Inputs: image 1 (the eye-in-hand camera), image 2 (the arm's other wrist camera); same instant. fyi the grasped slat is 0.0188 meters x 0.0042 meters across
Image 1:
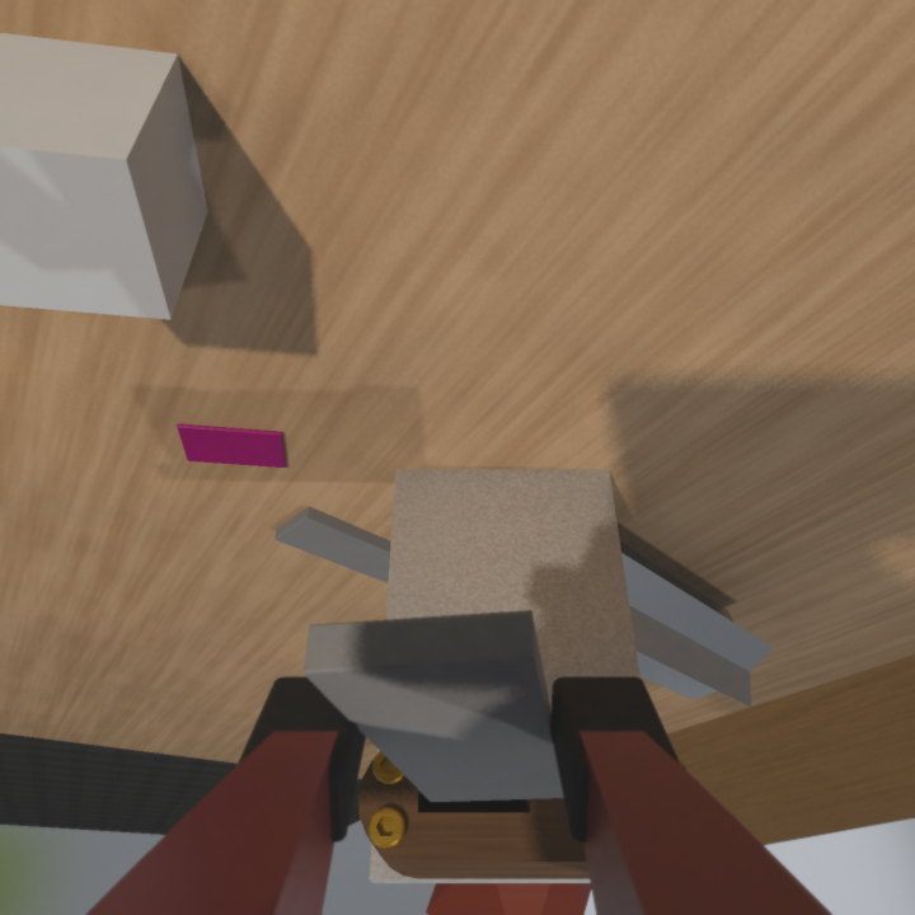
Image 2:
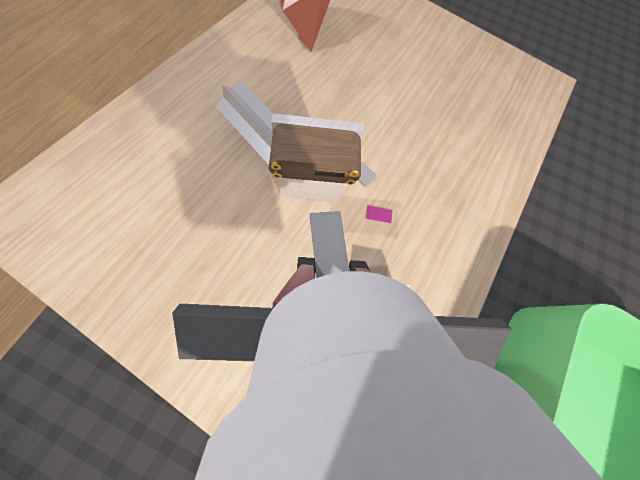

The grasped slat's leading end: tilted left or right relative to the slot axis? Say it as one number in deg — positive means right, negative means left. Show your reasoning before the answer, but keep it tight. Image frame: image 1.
Leading end at [496, 784]
50 mm back along its center line: [428, 661]
If it were straight, that would be at [521, 658]
The difference has a component of 92.5 px left
At about 11.64 px/mm, that's 92.5 / 11.64 = 7.9 mm
Its rear end leans asin(7.9 / 50) = 9° that way, so its leading end points right
So: +9
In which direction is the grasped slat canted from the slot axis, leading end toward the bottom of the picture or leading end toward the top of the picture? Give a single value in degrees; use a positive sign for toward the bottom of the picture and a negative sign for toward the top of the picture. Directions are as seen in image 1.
0
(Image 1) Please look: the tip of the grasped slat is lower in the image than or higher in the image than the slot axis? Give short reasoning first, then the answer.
Leading end at [496, 784], slot at [473, 796]
Gap along the axis ≈ 30.2 mm
Pushed straight in, it lands at [489, 821]
Its miss has a component of 24.8 px toward the bottom of the picture
Scale that way ≈ 6.16 px/mm
Offset = 24.8 / 6.16 = 4.0 mm
So: lower
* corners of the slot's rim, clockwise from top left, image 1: [418, 780], [528, 780], [530, 812], [417, 812]
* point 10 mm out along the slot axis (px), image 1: [474, 784]
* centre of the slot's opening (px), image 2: [329, 174]
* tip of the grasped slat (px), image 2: [324, 213]
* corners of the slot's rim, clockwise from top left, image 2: [315, 170], [345, 173], [343, 177], [314, 175]
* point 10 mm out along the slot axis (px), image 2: [329, 187]
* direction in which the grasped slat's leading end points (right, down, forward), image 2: [-0.12, -0.95, 0.29]
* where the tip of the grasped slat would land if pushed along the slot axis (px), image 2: [326, 170]
